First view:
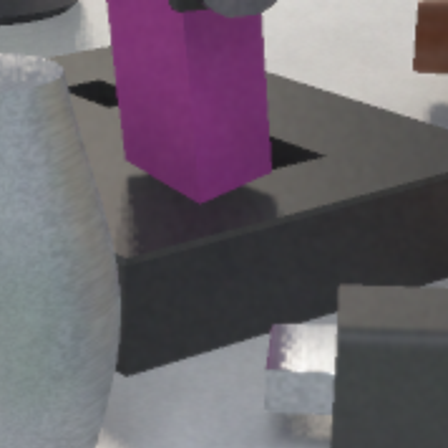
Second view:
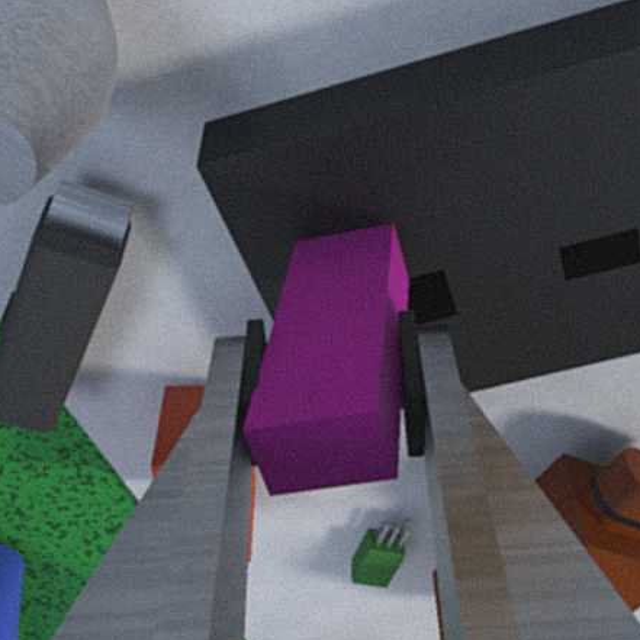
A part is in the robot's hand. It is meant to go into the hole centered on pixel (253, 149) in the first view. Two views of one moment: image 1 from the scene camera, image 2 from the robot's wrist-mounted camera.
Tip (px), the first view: (197, 166)
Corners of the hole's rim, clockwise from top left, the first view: (181, 142), (246, 127), (327, 156), (260, 172)
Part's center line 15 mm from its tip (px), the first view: (185, 40)
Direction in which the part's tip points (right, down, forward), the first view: [0.12, 0.75, 0.65]
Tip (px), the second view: (352, 261)
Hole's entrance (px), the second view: (404, 304)
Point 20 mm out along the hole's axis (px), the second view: (416, 396)
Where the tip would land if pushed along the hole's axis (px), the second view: (352, 254)
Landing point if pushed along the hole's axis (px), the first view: (197, 179)
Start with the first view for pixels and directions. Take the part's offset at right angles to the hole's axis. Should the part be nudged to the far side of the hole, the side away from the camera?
Yes
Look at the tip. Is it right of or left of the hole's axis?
Left
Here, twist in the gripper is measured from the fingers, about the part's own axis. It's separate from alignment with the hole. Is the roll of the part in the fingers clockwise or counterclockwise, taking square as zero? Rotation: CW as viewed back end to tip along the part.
Counterclockwise
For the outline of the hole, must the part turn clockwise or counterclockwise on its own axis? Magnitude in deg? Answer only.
Counterclockwise, 2.2°
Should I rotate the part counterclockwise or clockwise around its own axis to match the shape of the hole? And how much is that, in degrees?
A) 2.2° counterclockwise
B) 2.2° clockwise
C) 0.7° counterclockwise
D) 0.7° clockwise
A
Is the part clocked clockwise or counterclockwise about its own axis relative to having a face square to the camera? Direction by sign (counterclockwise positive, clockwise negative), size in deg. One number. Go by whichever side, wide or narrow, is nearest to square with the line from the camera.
33.1
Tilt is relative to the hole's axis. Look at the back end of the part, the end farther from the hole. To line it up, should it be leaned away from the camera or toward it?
Away
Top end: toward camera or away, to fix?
away
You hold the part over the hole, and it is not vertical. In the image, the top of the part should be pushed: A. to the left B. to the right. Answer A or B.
B
